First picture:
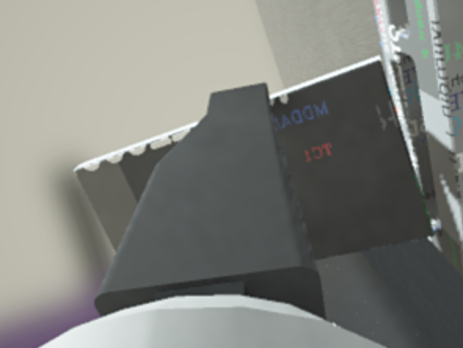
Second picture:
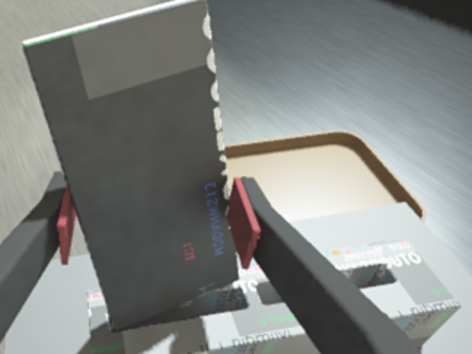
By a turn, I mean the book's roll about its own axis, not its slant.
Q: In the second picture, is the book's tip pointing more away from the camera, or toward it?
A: away
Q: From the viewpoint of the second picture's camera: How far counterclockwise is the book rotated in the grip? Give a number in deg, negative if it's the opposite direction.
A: 18
